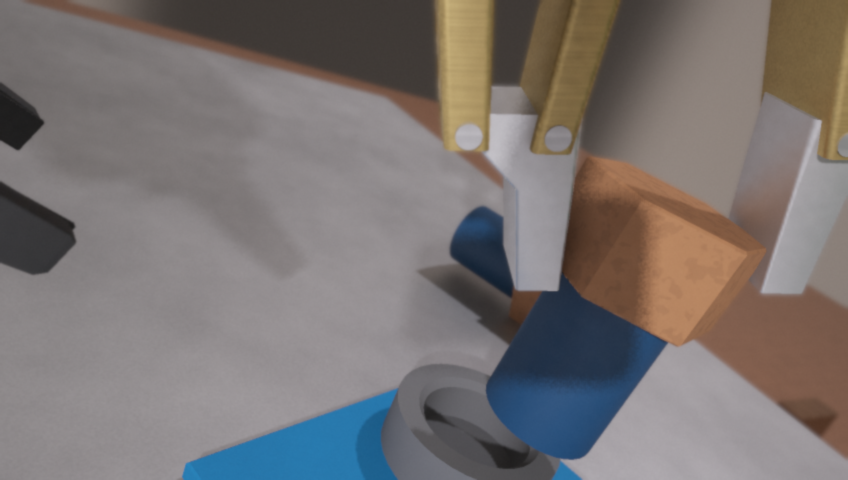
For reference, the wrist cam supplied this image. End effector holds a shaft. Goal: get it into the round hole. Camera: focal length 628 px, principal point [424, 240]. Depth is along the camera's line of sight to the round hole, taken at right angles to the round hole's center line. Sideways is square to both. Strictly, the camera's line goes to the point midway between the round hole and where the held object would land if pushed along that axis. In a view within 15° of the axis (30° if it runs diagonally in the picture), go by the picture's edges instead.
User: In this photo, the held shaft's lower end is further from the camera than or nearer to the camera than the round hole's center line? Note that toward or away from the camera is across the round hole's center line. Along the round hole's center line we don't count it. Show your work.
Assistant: Tip at [538, 413], round hole at [479, 419]
Gap along the axis ≈ 11.7 mm
Pushed straight in, it lands at [518, 450]
Its miss has a component of 7.5 px nearer to the camera
Scale that way ≈ 2.31 px/mm
Offset = 7.5 / 2.31 = 3.2 mm
Answer: nearer
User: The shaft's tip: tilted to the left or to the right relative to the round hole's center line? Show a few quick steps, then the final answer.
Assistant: Tip at [538, 413]
50 mm back along its center line: [656, 235]
If it were straight, that would be at [639, 227]
The difference has a component of 19.1 px to the right
At about 5.09 px/mm, that's 19.1 / 5.09 = 3.8 mm
Its top leans asin(3.8 / 50) = 4° that way, so its tip points to the left
Answer: left
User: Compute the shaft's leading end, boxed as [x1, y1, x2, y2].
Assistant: [485, 372, 591, 459]
